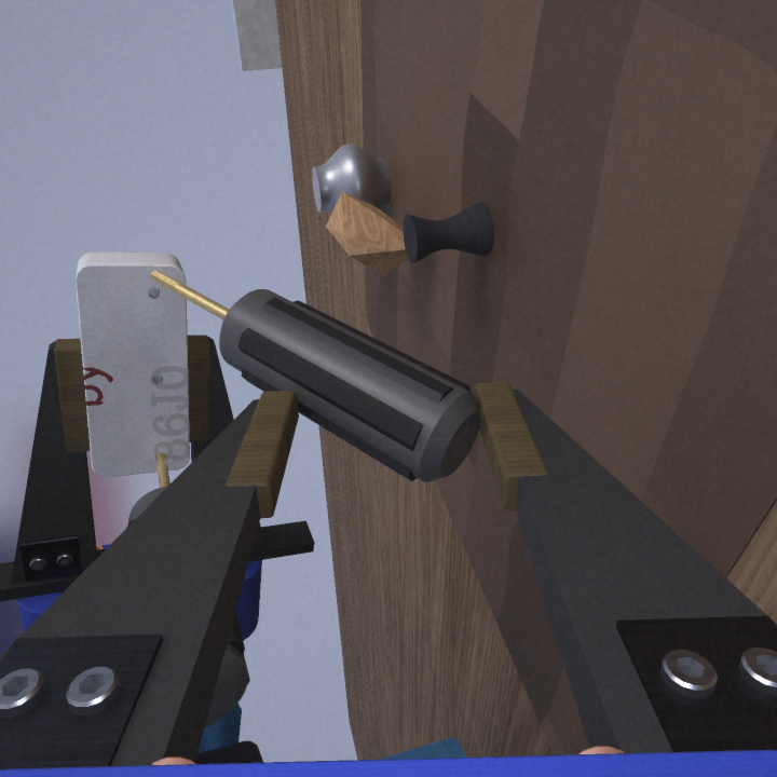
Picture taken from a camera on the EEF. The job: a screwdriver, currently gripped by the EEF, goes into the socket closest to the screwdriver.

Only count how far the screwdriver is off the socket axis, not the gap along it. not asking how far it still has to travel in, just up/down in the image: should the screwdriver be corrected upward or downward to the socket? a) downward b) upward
a
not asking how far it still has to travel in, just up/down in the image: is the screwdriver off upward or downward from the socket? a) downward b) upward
b
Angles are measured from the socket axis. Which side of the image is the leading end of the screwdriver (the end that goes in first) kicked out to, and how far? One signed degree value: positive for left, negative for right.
32°
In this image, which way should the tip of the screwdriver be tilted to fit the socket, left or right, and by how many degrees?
Right, 32 degrees
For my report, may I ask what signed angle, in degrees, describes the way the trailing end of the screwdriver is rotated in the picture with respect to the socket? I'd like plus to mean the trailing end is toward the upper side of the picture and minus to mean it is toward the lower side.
-12°
